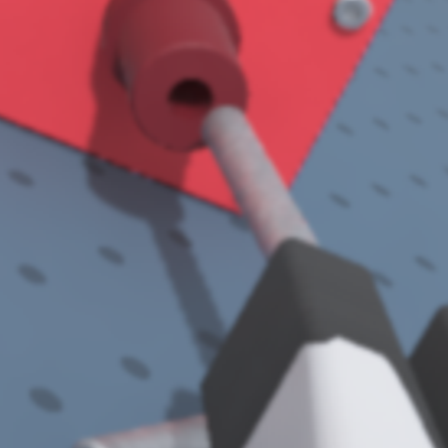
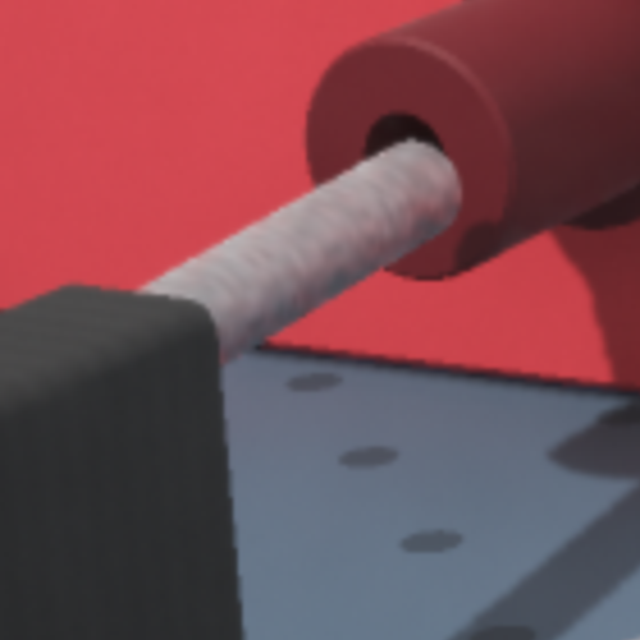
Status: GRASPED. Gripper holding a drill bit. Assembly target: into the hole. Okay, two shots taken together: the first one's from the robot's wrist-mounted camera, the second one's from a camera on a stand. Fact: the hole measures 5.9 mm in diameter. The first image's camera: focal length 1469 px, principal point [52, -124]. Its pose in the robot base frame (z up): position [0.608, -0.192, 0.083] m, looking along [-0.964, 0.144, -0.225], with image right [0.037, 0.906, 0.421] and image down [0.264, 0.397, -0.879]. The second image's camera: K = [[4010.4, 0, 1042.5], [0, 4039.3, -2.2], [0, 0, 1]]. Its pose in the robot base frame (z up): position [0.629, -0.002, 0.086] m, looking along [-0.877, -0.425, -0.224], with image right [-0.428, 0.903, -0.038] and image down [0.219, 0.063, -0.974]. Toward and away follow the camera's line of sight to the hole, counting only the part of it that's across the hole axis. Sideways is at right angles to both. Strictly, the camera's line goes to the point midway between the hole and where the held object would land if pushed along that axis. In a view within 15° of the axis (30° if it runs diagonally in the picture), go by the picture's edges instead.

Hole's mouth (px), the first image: [190, 99]
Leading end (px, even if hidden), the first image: [223, 125]
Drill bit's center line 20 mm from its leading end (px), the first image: [268, 209]
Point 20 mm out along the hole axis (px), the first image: [213, 171]
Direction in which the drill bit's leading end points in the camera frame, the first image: [-0.15, -0.31, 0.94]
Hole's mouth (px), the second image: [405, 160]
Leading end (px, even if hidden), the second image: [421, 186]
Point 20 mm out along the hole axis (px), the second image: [201, 252]
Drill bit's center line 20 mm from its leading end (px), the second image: [251, 287]
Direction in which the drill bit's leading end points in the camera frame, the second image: [0.32, -0.23, 0.92]
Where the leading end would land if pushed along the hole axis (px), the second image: [461, 167]
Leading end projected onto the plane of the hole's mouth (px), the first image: [218, 111]
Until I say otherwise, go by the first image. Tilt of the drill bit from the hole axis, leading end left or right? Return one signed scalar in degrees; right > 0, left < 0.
-5
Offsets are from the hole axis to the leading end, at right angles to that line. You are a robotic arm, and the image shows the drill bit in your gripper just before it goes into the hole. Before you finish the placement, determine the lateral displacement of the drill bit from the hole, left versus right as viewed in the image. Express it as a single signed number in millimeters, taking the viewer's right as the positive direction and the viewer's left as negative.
+2.8 mm
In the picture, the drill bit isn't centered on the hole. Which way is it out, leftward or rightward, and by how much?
Rightward, 2.8 mm
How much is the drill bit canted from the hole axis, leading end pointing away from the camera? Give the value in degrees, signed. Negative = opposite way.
-5
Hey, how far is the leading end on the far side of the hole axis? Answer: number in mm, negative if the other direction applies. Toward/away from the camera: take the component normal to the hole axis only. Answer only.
2.8
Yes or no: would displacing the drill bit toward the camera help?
Yes
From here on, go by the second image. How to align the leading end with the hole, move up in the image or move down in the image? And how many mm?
Up, 1.8 mm
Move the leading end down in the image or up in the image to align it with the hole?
Up
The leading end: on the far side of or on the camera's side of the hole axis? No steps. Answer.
Camera's side
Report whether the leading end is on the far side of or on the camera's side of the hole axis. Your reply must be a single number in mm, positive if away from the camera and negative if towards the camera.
-3.6
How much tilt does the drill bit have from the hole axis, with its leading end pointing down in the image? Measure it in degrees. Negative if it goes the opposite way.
-3
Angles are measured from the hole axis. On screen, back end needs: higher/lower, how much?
Higher, 3°
